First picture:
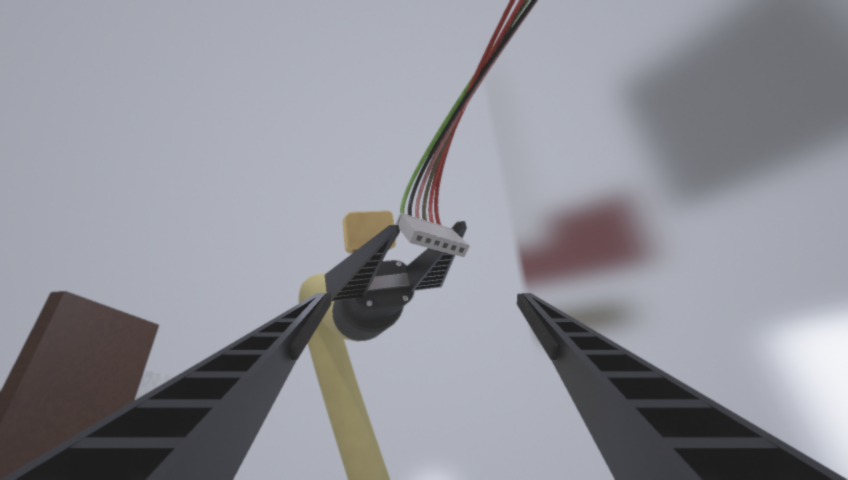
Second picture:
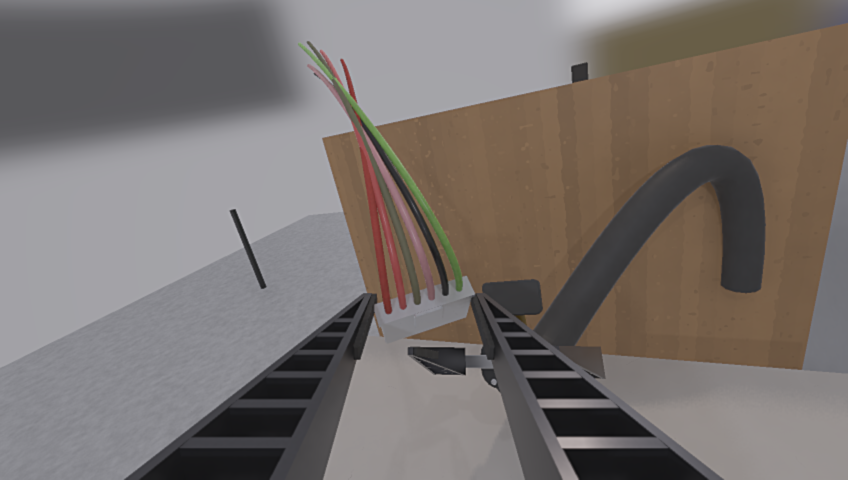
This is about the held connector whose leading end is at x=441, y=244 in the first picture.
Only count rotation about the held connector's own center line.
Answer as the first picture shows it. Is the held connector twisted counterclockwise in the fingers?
no

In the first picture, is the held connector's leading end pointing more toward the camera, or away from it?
toward
